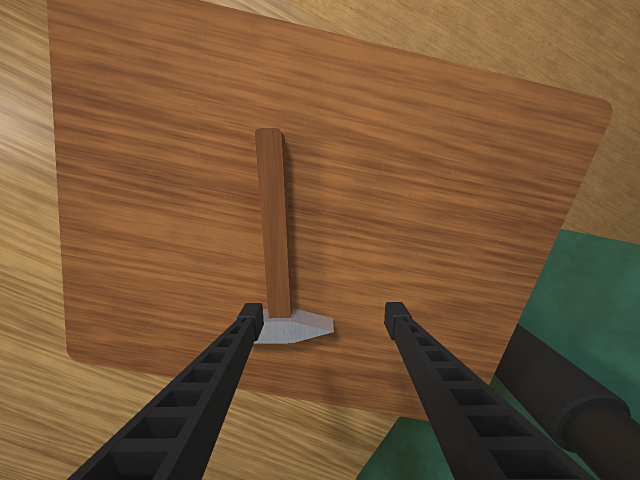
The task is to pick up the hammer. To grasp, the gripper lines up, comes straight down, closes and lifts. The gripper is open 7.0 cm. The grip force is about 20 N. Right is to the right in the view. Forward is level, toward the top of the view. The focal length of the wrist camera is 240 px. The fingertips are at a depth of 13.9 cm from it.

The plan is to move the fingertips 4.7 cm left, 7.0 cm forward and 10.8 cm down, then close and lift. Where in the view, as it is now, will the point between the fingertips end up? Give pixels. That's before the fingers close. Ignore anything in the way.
[273, 185]

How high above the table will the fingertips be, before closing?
0.7 cm

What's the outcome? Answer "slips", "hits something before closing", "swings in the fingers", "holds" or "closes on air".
swings in the fingers

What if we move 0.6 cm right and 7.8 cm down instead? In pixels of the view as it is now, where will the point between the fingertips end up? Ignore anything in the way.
[328, 266]

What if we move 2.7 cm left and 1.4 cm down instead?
[281, 301]
